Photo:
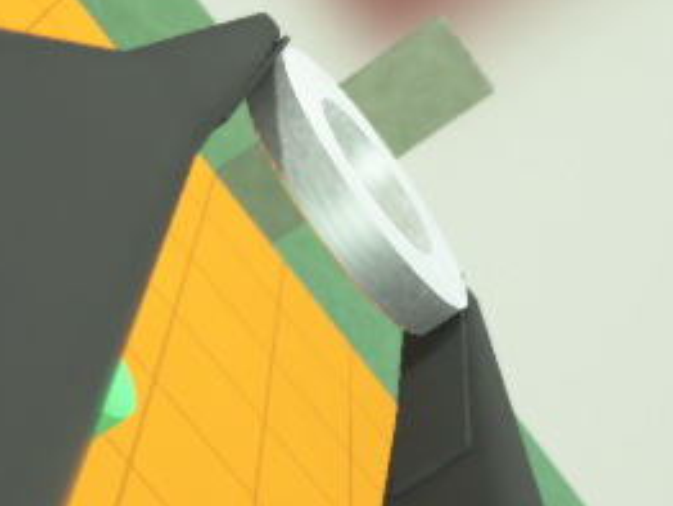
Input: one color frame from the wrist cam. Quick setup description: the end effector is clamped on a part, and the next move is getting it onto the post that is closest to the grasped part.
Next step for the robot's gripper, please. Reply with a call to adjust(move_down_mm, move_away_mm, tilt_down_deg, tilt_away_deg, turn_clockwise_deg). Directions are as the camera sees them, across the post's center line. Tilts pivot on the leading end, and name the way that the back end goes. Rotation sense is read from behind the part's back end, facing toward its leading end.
adjust(-0.9, 0.4, 0, 0, 0)
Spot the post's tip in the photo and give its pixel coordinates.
(93, 360)
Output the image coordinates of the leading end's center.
(336, 204)
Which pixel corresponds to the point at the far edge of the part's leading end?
(359, 187)
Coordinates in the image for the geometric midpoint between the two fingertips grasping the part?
(348, 175)
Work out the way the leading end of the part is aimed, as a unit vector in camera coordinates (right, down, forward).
[-0.81, 0.56, 0.16]
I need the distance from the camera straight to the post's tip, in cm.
13.8 cm
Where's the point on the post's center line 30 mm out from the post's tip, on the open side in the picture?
(349, 183)
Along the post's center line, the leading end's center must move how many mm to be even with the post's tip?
28.0 mm
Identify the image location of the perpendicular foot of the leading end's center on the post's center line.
(331, 195)
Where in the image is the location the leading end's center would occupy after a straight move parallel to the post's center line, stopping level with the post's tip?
(96, 368)
